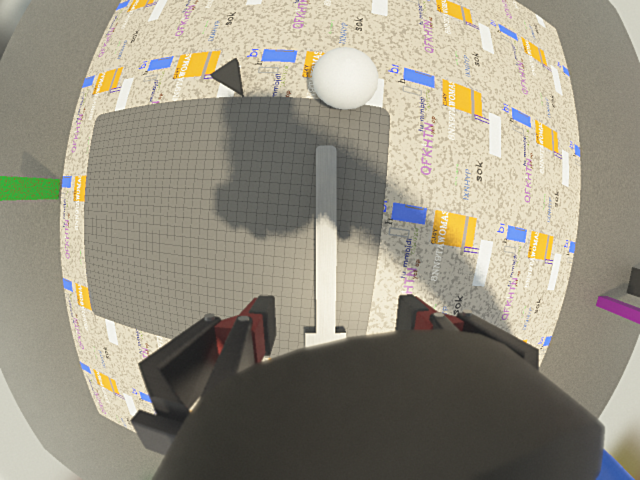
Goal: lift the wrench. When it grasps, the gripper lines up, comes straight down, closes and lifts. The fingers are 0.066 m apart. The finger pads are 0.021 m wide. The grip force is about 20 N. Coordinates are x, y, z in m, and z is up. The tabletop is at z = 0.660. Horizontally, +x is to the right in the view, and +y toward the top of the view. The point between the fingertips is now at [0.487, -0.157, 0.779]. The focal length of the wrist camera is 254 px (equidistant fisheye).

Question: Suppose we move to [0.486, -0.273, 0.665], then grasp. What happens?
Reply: It swings in the fingers, since they grip too far from its center of mass.
